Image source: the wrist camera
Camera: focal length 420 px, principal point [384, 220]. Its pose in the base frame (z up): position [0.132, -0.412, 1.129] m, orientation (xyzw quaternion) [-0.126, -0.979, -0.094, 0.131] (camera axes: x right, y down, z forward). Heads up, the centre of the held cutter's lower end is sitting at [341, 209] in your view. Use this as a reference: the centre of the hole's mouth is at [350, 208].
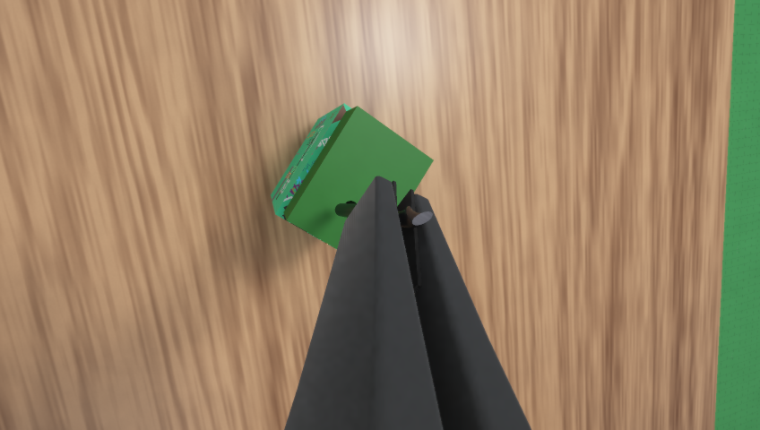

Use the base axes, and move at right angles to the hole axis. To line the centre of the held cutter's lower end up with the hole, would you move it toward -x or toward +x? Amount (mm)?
4.8 mm -x
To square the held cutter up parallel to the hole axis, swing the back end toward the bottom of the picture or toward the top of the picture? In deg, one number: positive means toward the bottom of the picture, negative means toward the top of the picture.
6
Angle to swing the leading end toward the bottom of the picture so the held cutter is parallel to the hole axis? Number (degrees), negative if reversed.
-6
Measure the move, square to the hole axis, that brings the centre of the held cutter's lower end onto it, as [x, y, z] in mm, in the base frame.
[-4.8, 1.9, 0.0]
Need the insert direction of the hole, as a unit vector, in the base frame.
[0.00, 0.00, -1.00]
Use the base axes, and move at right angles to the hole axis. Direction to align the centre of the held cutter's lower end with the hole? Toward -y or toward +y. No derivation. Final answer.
+y
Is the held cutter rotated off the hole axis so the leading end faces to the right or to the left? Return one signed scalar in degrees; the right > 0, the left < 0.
-2
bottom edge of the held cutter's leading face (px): [341, 215]
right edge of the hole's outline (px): [358, 208]
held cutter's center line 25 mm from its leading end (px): [360, 211]
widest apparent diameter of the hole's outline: 15 px
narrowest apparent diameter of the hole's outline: 15 px
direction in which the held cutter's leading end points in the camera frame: [-0.31, -0.05, 0.95]
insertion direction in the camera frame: [-0.28, -0.15, 0.95]
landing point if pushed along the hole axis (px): [336, 206]
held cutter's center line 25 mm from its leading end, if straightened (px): [357, 221]
